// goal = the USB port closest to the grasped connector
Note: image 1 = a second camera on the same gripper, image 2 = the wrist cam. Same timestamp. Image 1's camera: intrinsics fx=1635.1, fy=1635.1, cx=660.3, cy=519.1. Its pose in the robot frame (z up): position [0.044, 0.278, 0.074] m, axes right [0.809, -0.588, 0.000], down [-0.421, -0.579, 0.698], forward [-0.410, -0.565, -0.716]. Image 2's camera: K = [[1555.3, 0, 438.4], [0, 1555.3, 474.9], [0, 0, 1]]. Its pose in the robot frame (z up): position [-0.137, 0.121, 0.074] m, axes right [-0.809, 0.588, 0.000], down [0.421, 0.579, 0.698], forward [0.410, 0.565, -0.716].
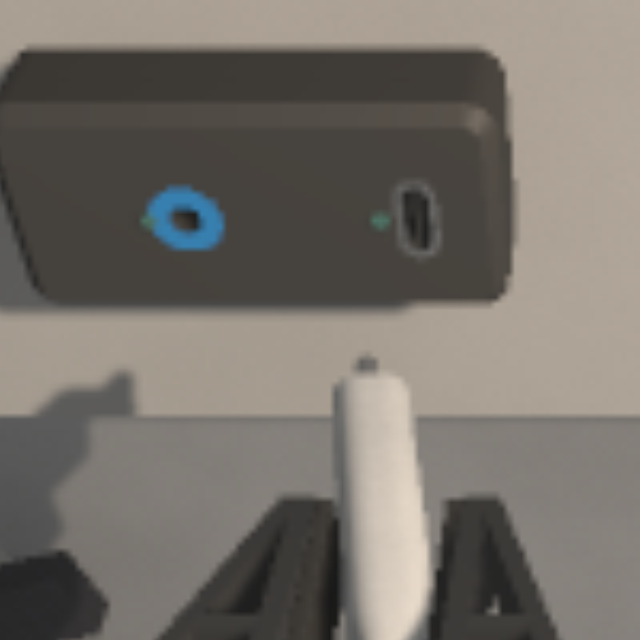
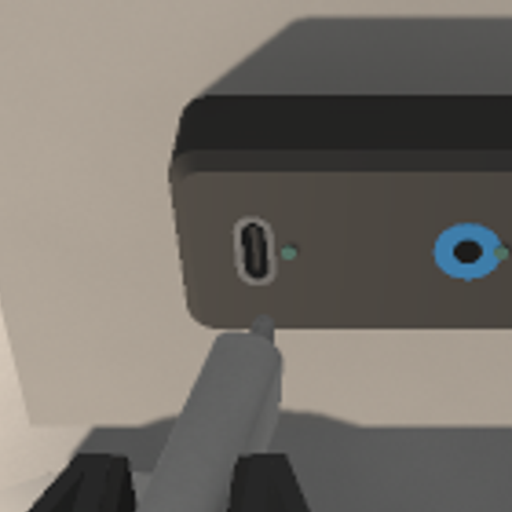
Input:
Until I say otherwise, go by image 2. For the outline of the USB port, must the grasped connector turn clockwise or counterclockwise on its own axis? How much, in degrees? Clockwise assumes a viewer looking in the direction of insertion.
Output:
7.1° counterclockwise

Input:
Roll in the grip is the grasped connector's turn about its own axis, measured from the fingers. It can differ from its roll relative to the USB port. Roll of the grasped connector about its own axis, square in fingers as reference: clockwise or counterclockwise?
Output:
Clockwise

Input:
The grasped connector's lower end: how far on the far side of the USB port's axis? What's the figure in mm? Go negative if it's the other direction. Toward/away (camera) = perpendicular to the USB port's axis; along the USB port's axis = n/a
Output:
-5.8

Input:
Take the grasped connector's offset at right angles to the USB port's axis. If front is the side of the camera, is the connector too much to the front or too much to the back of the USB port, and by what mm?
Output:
Too much to the front, 5.8 mm.

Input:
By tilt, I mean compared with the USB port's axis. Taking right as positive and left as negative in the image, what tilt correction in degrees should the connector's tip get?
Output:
-10.6°

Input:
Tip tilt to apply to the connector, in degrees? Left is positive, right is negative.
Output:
+10.6°

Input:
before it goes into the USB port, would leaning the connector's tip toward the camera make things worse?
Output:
yes

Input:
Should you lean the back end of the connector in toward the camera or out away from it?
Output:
toward

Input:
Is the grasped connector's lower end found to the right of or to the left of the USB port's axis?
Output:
Right

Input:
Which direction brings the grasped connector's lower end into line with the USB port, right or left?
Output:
Left
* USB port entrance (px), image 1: (417, 220)
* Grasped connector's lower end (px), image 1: (366, 383)
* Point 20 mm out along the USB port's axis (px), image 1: (398, 320)
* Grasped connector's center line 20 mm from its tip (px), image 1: (378, 503)
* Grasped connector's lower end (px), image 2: (264, 340)
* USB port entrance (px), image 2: (255, 251)
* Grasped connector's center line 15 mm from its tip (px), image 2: (228, 425)
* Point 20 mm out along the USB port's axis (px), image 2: (241, 348)
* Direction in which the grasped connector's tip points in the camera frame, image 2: [0.19, -0.69, 0.70]
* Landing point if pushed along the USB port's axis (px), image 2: (279, 218)
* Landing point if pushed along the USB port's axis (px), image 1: (392, 255)

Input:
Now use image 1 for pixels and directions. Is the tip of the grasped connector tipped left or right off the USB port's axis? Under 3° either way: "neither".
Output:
Left

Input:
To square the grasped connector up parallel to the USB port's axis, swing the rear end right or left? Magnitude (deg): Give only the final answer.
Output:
10.4° left
